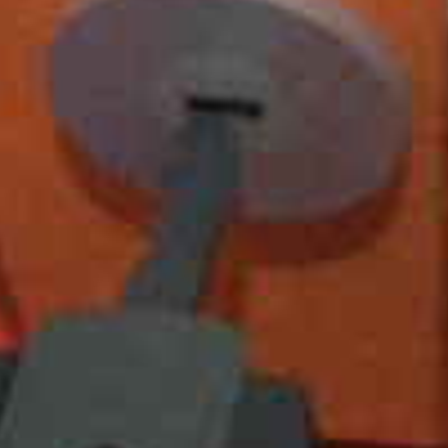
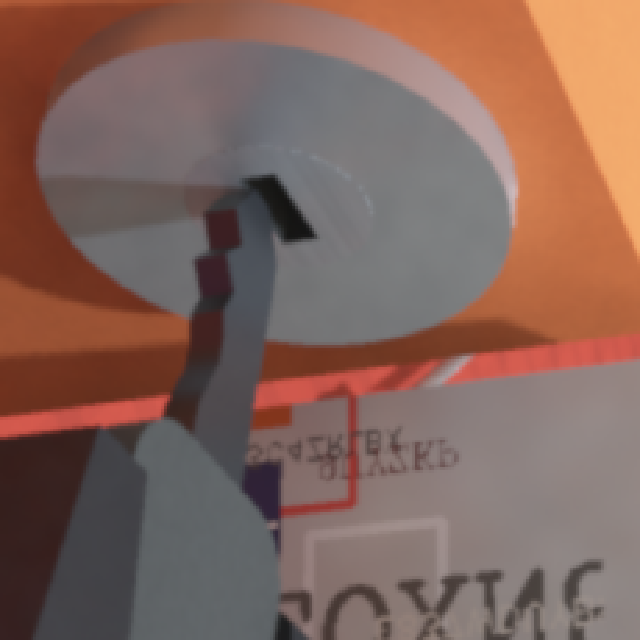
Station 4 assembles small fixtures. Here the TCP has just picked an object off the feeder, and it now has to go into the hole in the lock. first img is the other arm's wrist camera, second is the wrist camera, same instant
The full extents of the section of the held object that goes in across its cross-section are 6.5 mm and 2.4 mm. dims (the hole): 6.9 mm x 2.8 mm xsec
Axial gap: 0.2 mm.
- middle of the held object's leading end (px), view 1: (210, 120)
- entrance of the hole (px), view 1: (224, 108)
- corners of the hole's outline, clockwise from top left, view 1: (182, 94), (261, 101), (265, 121), (187, 115)
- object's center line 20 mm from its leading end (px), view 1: (155, 312)
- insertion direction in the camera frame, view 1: [0.14, -0.78, 0.62]
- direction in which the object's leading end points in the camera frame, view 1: [0.14, -0.78, 0.61]
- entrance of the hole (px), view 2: (279, 209)
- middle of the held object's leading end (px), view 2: (245, 201)
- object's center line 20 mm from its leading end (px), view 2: (200, 458)
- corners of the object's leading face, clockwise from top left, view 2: (222, 194), (255, 189), (268, 208), (236, 213)
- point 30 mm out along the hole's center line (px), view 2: (213, 609)
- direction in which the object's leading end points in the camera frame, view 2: [0.03, -0.88, 0.47]
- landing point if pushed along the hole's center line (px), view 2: (246, 199)
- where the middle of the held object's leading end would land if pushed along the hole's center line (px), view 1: (211, 119)
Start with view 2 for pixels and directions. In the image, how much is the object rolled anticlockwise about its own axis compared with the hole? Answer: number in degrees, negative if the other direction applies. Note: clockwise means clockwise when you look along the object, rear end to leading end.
0
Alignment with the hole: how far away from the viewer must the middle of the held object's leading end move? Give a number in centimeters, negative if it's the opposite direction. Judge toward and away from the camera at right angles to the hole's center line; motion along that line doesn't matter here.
0.03
